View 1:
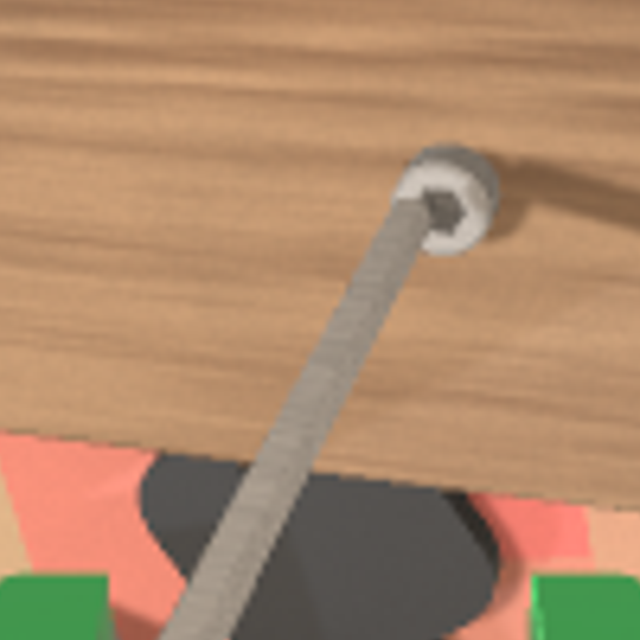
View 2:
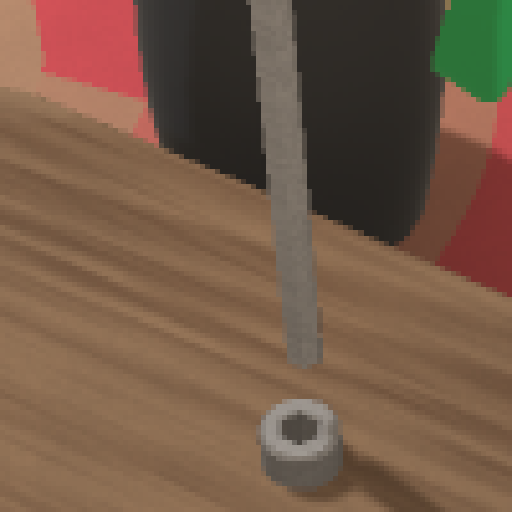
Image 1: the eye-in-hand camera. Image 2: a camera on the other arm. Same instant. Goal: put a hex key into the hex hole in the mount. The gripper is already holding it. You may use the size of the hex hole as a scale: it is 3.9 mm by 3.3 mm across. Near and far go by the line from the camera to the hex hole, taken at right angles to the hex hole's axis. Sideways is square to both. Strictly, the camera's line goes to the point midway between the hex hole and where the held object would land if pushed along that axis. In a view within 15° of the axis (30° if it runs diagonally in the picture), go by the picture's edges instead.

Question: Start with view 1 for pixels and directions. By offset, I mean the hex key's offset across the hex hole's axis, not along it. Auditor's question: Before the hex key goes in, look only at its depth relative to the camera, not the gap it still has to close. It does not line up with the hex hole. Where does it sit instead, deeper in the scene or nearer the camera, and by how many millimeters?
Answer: Nearer the camera, 2.0 mm
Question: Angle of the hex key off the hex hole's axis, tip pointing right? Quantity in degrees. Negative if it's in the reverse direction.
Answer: -1
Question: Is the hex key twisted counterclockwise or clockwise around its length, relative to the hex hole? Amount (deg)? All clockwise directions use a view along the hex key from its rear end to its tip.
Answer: Unclear from this view: probably between 6° clockwise and 28° counterclockwise. I'd look again from closer, or from another side.
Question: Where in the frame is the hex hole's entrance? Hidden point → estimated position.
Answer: (439, 212)
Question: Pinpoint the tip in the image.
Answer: (411, 216)
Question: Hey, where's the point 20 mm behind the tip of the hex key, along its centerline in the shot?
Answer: (339, 354)
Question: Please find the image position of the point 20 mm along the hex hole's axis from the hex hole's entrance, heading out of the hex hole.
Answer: (373, 336)
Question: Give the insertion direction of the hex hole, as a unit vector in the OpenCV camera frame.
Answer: [0.26, -0.32, 0.91]
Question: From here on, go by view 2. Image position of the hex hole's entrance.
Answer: (299, 427)
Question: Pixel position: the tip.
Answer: (304, 355)
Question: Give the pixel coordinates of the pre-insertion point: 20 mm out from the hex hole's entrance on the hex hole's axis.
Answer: (286, 262)
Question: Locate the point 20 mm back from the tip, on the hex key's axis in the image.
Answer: (288, 184)
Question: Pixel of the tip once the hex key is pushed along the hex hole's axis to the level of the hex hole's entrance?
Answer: (308, 406)
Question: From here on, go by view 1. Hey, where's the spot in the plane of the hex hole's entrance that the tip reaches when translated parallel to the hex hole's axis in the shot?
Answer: (431, 180)
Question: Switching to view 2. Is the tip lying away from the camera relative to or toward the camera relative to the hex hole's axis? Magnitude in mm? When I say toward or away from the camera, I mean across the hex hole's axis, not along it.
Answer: 2.4 mm away
